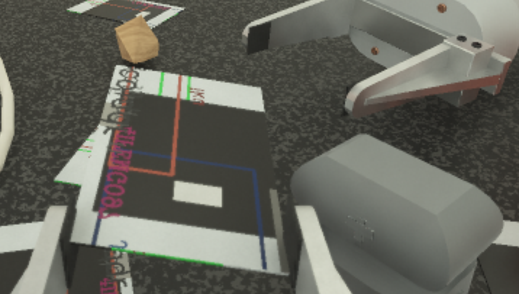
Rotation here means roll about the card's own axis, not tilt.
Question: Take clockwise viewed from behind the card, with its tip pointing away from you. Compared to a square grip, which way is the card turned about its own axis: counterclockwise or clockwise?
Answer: clockwise
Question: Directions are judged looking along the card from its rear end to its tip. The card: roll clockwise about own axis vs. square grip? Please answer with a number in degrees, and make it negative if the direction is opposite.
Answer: 9.2
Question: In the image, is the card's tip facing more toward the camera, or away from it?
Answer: away
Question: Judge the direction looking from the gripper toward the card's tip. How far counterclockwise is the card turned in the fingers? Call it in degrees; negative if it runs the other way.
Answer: -9.2
